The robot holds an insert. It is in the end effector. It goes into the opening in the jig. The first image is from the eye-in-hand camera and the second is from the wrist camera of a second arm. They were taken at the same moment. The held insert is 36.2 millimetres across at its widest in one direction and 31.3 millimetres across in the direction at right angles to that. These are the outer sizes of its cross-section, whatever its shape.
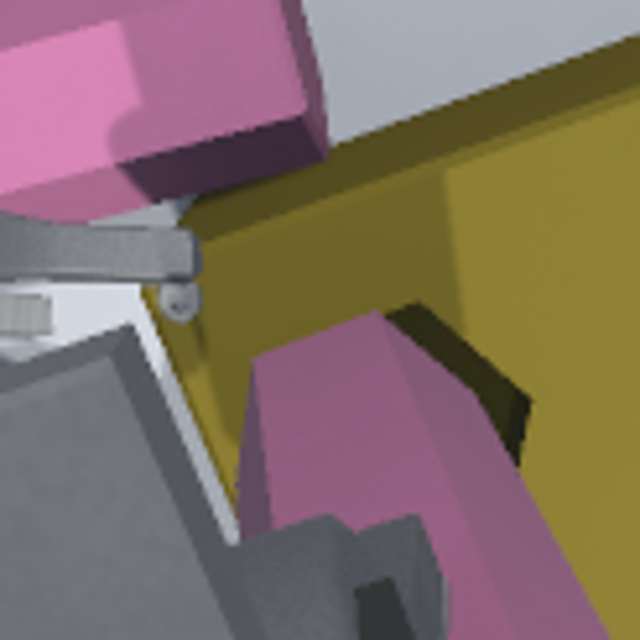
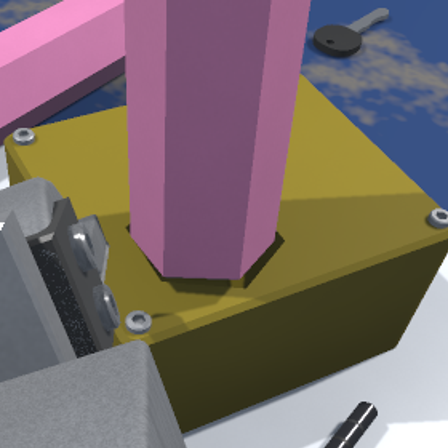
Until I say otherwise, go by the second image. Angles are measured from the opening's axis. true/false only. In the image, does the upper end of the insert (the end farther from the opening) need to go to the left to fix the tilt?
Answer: false
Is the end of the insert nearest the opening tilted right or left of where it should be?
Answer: right
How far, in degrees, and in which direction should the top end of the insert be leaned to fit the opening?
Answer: 4° to the right
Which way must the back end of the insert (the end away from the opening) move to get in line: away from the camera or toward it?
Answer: Toward it
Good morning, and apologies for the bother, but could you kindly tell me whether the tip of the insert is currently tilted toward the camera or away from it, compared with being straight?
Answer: Toward
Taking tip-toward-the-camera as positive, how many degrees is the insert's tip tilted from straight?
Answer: 7 degrees
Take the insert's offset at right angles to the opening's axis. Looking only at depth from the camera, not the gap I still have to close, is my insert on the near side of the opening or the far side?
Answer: It's on the near side.
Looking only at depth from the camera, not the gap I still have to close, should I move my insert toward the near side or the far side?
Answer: Toward the far side.
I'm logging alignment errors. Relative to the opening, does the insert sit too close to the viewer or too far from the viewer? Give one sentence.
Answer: It sits too close to the viewer.
